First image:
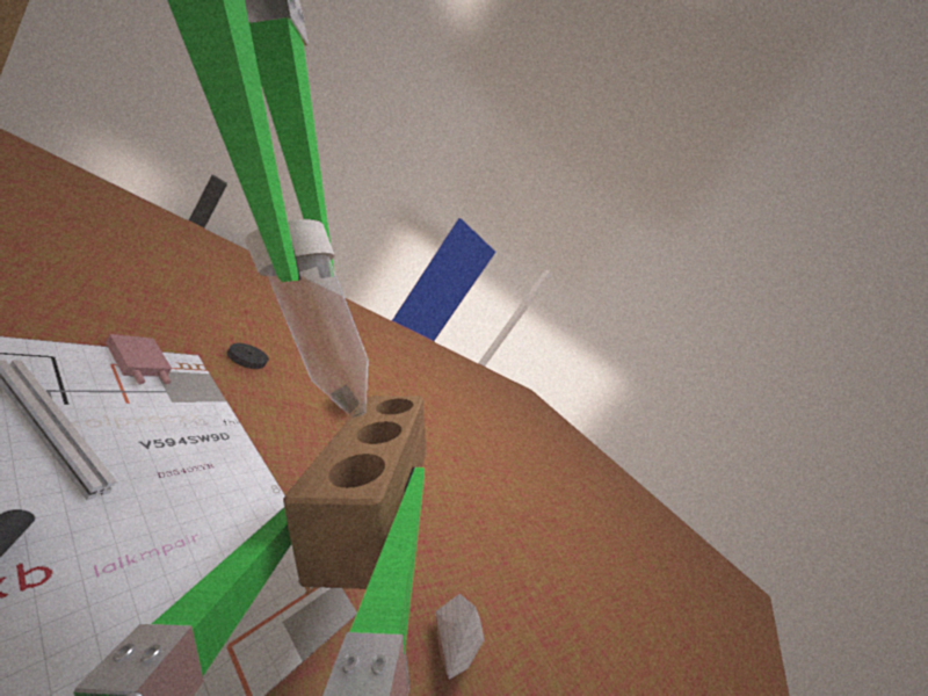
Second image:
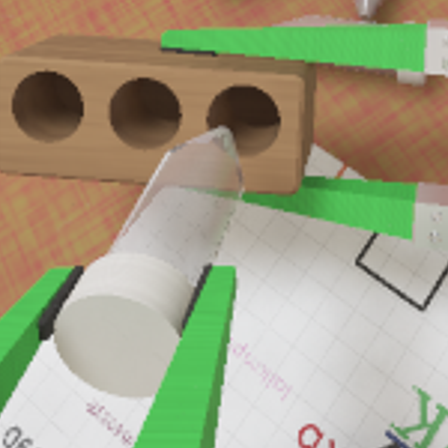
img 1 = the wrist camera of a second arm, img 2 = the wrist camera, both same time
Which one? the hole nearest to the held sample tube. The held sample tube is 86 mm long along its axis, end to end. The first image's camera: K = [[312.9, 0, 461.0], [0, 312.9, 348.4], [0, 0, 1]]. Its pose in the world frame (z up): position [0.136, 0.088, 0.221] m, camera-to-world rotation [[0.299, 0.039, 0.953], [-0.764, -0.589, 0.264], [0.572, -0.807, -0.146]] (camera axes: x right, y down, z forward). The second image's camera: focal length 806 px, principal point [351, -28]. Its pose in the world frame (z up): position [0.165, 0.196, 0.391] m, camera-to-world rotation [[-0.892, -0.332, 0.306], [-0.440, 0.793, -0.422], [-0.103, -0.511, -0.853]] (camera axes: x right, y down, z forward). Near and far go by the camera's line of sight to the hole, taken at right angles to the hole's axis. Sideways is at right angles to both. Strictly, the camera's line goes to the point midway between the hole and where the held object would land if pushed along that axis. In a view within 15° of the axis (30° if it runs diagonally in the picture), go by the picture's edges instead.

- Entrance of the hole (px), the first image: [357, 469]
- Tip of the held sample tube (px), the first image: [359, 415]
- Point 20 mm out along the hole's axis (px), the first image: [353, 433]
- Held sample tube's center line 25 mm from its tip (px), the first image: [339, 366]
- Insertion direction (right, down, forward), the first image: [0.02, 0.97, 0.26]
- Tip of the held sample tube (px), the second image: [223, 135]
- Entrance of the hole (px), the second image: [243, 121]
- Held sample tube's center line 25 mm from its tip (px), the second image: [199, 182]
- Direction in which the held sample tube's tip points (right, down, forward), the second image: [0.13, -0.37, 0.92]
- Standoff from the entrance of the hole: 29 mm
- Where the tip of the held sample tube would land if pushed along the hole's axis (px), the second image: [239, 112]
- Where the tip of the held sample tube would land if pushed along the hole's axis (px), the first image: [365, 467]
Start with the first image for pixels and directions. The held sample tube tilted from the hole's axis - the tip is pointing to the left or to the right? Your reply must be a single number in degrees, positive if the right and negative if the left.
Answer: 14
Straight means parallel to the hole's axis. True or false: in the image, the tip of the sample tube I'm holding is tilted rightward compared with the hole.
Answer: True
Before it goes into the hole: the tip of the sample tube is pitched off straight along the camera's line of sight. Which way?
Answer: Toward the lens
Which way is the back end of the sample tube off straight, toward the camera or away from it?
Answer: Away from the camera, by 10°.
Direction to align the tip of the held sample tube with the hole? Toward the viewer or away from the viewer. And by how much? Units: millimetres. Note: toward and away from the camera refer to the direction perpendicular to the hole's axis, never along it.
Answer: 0 mm
